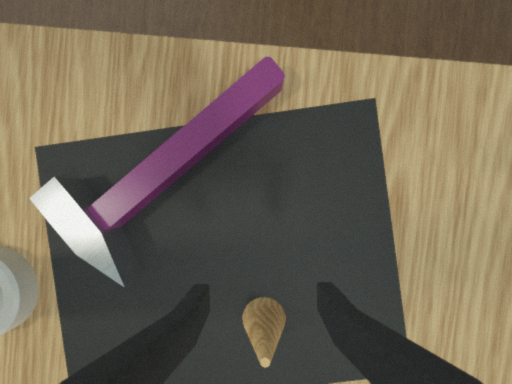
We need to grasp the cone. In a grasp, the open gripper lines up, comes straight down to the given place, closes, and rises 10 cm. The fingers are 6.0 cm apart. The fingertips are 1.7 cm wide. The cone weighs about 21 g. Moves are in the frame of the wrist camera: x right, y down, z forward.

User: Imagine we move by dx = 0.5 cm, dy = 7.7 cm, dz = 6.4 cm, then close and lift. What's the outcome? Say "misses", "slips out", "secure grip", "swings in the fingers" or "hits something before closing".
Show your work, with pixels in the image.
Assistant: Open fingertips: (231, 350) and (301, 349)
Their height above the table: 3.7 cm
Way in: clear.
The fingers overlap it by 1.9 cm from their tips.
Width at the pads: 1.9 cm
Once gripped, the pads press on it about 20° from head-on.
Weight: about 21 g
Center of mass: (264, 329), 0.2 cm horizontally from the middle of where it's gripped
The pads can hold that.
Answer: secure grip

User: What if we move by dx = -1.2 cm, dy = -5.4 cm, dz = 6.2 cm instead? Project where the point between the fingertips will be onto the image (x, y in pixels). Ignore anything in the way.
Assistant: (246, 198)

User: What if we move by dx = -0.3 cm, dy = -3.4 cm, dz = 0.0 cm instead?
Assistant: (257, 238)
